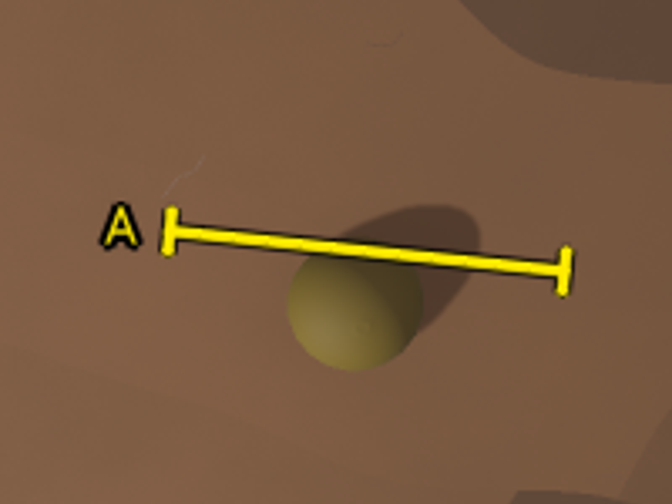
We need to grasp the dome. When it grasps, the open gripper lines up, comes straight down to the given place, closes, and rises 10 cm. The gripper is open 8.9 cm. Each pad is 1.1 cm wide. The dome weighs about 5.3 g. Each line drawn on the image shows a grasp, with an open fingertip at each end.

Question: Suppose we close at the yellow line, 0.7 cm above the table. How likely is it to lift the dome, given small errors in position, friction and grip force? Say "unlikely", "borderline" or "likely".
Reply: unlikely
